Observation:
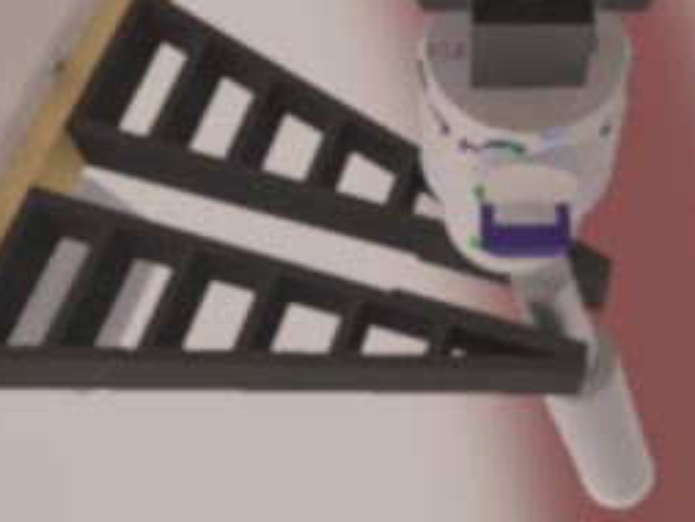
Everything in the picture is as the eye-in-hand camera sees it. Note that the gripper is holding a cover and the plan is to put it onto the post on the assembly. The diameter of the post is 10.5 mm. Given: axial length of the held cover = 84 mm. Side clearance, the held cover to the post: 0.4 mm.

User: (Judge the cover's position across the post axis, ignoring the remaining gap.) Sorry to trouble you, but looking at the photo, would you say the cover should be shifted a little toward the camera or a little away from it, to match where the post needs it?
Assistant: toward

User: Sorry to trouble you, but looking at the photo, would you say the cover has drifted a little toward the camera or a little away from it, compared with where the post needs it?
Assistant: away

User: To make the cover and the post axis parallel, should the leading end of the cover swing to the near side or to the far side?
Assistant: near side

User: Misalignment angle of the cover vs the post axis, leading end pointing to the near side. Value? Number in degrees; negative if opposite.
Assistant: -4

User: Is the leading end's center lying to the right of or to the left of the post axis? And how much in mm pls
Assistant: left, 1 mm

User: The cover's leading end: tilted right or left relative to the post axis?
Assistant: left

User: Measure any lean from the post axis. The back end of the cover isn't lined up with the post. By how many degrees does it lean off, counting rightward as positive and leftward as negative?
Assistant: +11°
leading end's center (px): (511, 210)
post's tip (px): (539, 272)
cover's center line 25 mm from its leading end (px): (518, 135)
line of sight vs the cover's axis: 25°
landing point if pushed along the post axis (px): (532, 262)
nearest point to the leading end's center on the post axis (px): (519, 220)
